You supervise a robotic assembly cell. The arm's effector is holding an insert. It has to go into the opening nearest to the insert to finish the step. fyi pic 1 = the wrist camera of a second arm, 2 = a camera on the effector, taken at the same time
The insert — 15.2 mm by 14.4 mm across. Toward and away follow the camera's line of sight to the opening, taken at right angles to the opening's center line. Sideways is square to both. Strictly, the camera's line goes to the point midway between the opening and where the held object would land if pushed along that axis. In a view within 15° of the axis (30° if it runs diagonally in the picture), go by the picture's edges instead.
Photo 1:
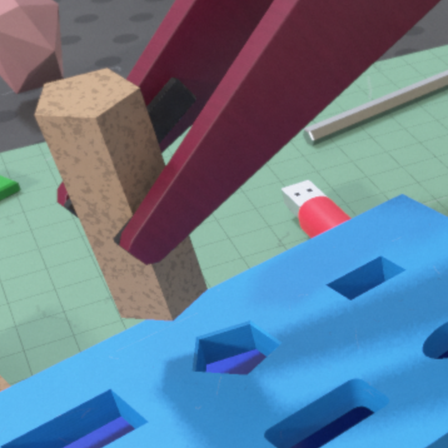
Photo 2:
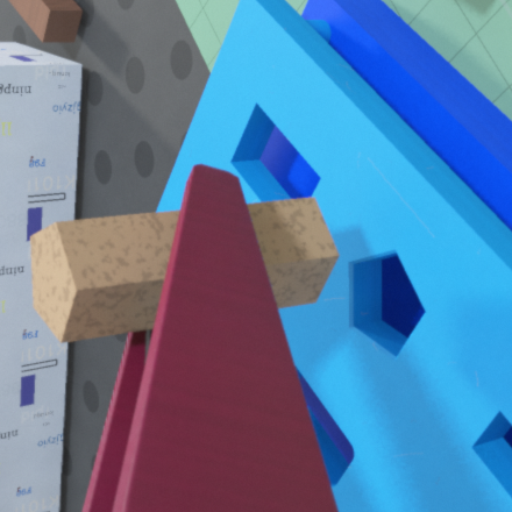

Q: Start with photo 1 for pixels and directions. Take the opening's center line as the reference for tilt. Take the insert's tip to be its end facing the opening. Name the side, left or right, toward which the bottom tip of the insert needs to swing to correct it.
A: left
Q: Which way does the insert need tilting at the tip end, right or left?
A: Left
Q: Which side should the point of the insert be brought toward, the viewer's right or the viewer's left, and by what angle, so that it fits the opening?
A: The viewer's left, 2°
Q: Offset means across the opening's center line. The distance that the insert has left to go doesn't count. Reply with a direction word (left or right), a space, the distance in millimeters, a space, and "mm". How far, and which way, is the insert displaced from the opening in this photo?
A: left 9.3 mm
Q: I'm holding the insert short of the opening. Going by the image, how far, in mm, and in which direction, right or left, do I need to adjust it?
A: 9.3 mm, right
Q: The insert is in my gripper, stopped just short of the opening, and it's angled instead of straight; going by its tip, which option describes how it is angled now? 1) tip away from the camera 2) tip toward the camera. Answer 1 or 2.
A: 1
